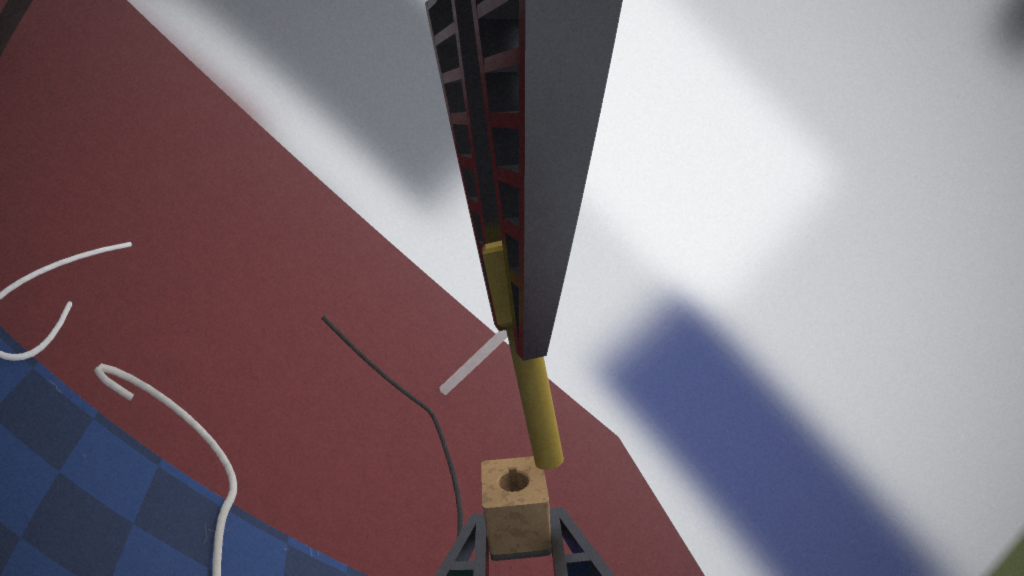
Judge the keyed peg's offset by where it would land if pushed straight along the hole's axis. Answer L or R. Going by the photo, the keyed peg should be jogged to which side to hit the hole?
L
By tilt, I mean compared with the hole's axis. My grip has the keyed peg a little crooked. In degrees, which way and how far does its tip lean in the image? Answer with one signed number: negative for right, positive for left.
-7°
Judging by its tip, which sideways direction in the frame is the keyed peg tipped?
Right
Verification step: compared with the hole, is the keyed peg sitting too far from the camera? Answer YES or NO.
YES
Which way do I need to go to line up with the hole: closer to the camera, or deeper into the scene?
Closer to the camera.
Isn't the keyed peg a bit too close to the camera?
No
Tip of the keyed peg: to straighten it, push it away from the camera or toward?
Away
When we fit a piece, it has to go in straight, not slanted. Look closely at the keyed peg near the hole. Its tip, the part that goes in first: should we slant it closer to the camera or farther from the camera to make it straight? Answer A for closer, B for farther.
B
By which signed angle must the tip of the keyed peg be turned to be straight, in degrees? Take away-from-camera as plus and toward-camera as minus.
+8°
